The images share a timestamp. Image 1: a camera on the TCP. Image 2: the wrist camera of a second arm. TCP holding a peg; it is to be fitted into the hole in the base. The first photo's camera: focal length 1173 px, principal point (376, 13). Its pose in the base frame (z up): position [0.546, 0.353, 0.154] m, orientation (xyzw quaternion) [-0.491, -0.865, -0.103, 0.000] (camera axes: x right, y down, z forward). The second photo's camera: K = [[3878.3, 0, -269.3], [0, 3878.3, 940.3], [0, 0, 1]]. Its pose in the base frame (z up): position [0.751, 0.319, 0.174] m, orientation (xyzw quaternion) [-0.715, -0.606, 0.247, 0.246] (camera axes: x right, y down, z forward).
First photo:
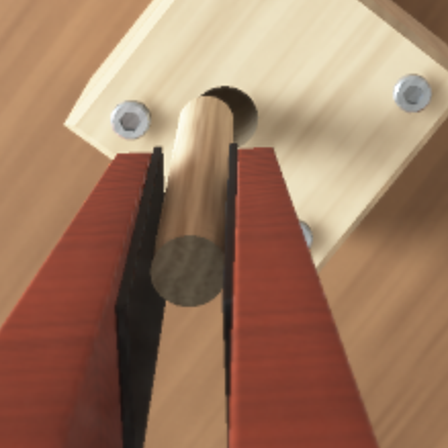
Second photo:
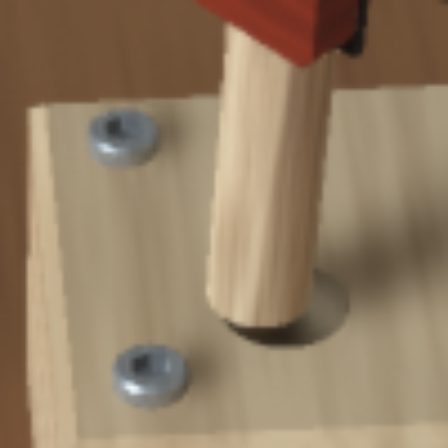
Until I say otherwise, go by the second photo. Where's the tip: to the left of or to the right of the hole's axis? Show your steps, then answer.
Tip at (259, 293), hole at (283, 305)
Gap along the axis ≈ 1.9 mm
Pushed straight in, it lands at (257, 318)
Its miss has a component of 25.5 px left
Scale that way ≈ 17.13 px/mm
Offset = 25.5 / 17.13 = 1.5 mm
Final answer: left
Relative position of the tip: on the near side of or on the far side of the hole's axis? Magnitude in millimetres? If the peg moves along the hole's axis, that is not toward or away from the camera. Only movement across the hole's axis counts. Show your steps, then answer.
The second photo: tip at (259, 293), hole at (283, 305)
The first photo: tip at (206, 122), hole at (224, 118)
Let g be the gap along the axis, d the offset away from the second photo's camera, and s the offset to the right in the second photo
s ≈ -1.5 mm
In the second photo it looks 0.6 mm out along the axis: 0.77 g + 0.64 d = 0.6
In the first photo it looks 0.5 mm out along the axis: 0.27 g - 0.73 d + 0.63 s = 0.5
Solving: g = 1.9 mm, d = -1.3 mm
Final answer: near side, 1.3 mm
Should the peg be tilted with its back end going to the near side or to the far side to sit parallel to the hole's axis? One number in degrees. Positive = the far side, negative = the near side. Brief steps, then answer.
If it were straight, the peg would be seen about 50° from end-on
It's seen about 49° from end-on
Its back end leans 50 - 49 = 1° to the near side, so its tip points to the far side
Final answer: 1
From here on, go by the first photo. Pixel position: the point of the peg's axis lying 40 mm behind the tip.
(189, 268)
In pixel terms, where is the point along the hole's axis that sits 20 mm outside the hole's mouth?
(219, 173)
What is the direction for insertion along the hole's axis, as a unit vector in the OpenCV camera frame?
[-0.10, -0.18, 0.98]
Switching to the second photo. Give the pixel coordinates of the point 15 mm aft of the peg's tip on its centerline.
(277, 85)
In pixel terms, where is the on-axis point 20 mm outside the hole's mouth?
(303, 23)
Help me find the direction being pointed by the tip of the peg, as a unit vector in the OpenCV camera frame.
[0.03, 0.64, 0.77]
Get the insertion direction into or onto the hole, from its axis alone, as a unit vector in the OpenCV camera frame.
[0.05, 0.65, 0.76]
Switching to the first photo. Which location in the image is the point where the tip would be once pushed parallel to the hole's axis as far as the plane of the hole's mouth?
(207, 117)
